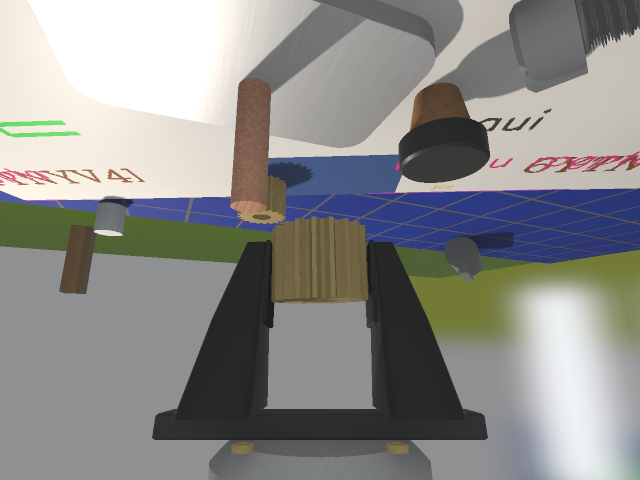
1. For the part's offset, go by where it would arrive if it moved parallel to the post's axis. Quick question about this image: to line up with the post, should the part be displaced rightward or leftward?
It should be displaced leftward.
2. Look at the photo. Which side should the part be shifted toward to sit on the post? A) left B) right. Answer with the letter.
A
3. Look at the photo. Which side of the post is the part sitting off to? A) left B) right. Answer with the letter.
B
